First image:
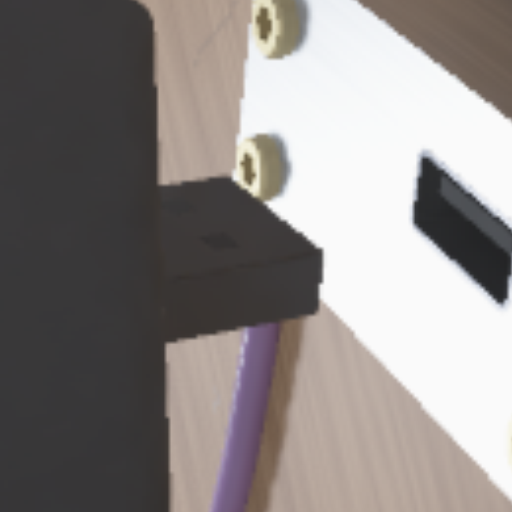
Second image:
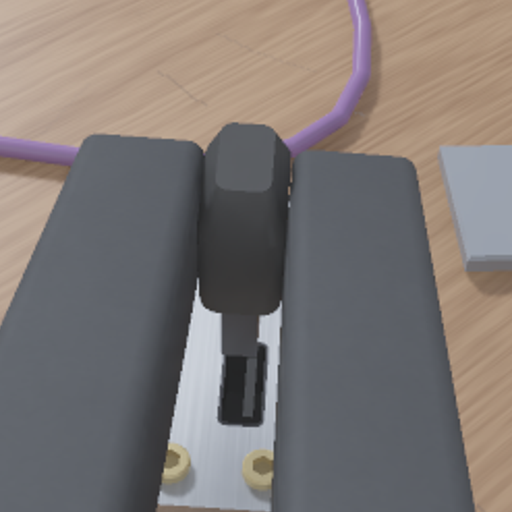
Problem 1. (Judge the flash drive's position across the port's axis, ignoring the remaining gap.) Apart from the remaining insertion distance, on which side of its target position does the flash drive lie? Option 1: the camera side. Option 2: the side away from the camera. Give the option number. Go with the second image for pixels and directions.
2
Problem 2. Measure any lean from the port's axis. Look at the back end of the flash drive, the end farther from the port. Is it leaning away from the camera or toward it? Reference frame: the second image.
Toward it
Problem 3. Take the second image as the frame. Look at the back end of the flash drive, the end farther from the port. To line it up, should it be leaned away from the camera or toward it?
Away
